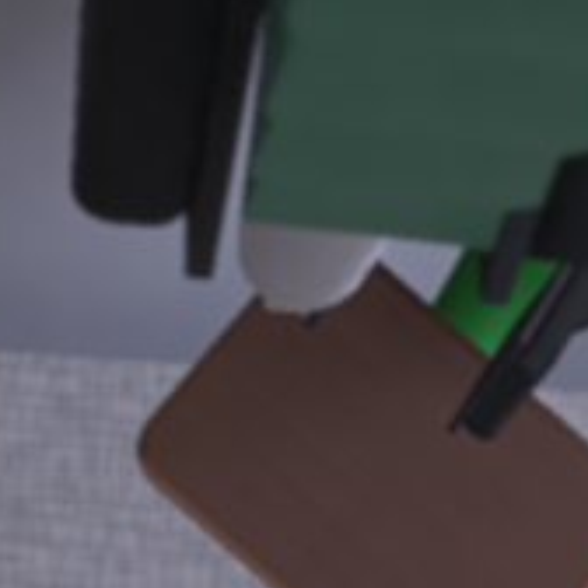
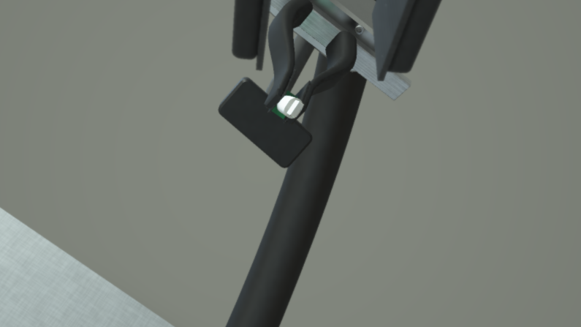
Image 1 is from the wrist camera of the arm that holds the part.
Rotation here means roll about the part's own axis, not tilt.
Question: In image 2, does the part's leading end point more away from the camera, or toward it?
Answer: toward
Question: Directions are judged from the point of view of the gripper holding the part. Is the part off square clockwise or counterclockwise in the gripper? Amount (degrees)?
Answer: clockwise, 2°
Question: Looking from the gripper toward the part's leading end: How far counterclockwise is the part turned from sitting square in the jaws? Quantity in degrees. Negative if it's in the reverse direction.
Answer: -2
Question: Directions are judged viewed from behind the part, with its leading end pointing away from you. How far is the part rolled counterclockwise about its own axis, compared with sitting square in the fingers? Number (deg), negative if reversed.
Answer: -2
